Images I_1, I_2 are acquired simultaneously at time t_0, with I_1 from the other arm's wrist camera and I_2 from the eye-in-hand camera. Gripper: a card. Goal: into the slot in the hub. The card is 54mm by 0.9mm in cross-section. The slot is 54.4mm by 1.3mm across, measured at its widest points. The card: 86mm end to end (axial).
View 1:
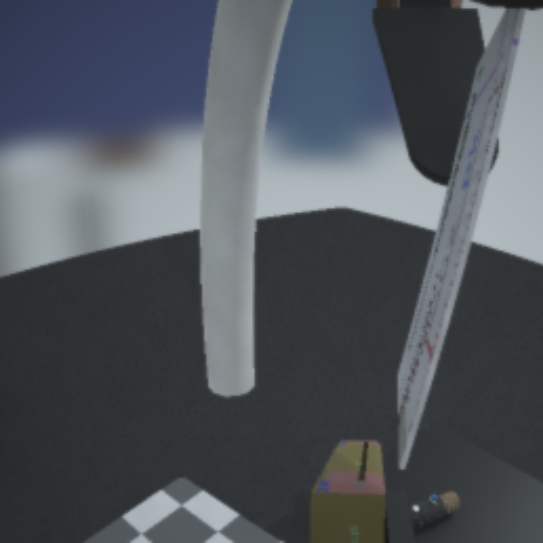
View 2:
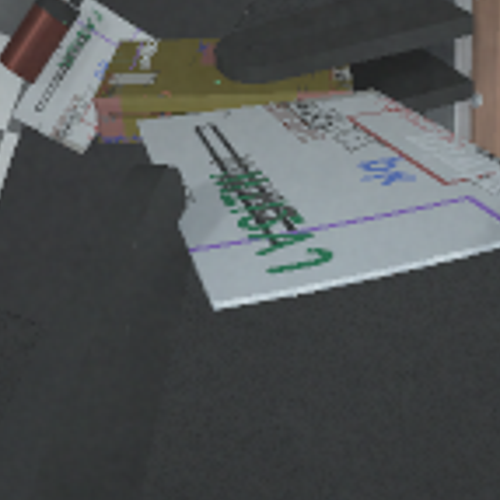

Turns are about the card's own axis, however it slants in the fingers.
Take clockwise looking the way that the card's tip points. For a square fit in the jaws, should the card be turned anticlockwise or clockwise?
Clockwise
